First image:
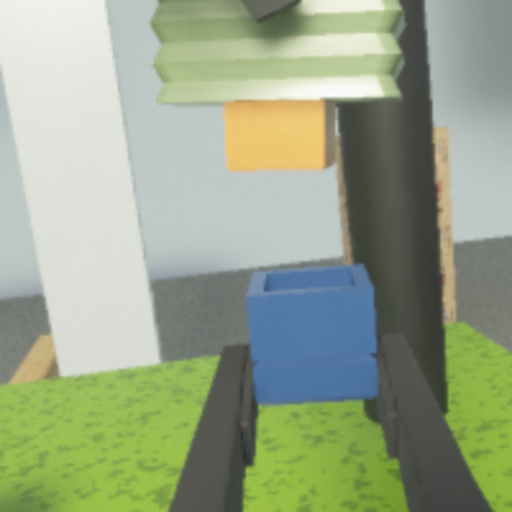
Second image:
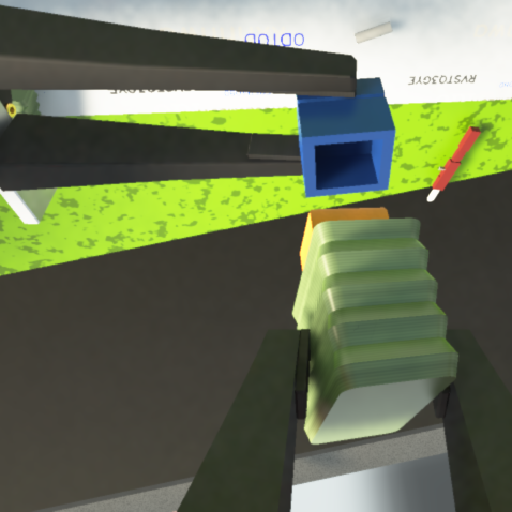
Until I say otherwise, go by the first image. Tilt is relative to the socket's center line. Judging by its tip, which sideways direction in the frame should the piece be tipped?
Right

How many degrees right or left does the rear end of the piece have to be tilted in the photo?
3° left.

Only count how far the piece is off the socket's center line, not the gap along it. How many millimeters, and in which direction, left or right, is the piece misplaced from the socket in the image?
3.5 mm, left

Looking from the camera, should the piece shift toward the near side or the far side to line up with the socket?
Far side
